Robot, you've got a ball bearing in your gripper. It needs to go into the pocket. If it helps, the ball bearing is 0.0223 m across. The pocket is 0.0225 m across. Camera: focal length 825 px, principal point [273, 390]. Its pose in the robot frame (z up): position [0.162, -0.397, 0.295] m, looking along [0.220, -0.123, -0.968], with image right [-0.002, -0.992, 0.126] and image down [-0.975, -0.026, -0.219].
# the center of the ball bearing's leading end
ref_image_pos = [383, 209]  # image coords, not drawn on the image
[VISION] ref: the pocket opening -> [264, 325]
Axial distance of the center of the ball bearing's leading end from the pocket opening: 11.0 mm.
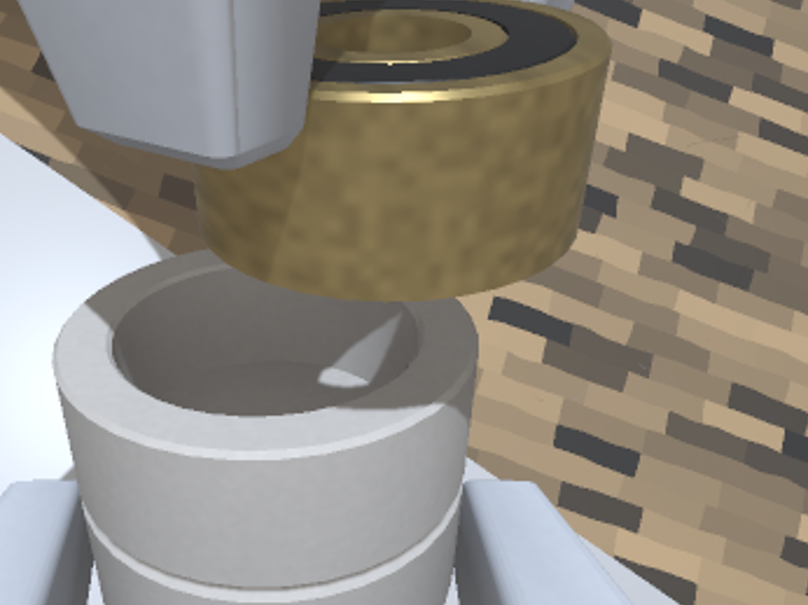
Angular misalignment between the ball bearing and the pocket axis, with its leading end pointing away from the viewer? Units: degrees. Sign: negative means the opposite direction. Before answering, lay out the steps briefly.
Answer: If it were straight, the ball bearing would be seen about 69° from end-on
It's seen about 67° from end-on
Its tail end leans 69 - 67 = 2° toward the viewer, so its leading end points away from the viewer
=> 2
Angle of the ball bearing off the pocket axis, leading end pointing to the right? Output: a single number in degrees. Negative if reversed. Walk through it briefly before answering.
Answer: Leading end at [383, 209]
10 mm back along its center line: [390, 32]
If it were straight, that would be at [391, 30]
The difference has a component of 1.0 px to the left
At about 18.94 px/mm, that's 1.0 / 18.94 = 0.1 mm
Its tail end leans asin(0.1 / 10) = 1° that way, so its leading end points to the right
=> 1
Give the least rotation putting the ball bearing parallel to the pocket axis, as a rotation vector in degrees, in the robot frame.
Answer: [0, 2, -1]
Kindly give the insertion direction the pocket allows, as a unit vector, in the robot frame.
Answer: [-0.69, -0.12, -0.71]
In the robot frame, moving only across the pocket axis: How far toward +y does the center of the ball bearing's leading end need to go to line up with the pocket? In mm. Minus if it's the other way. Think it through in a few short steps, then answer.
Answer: Move to the right ≈ -7.9 mm, along [-0.01, -0.98, 0.18]
Move away from the viewer ≈ 5.7 mm, along [0.72, -0.13, -0.68]
y: -7.9 × -0.98 + 5.7 × -0.13 = 7.0 mm
=> 7.0
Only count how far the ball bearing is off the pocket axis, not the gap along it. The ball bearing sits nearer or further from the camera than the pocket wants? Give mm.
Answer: Nearer, 5.7 mm.
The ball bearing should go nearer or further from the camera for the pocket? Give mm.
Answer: Further, 5.7 mm.
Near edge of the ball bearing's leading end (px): [399, 301]
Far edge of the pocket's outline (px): [271, 261]
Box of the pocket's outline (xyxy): [111, 261, 419, 412]
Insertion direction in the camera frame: [0.03, 0.83, 0.55]
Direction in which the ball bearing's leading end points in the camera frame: [0.04, 0.81, 0.58]
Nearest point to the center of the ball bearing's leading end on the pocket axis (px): [257, 179]
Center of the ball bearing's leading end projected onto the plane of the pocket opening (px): [377, 365]
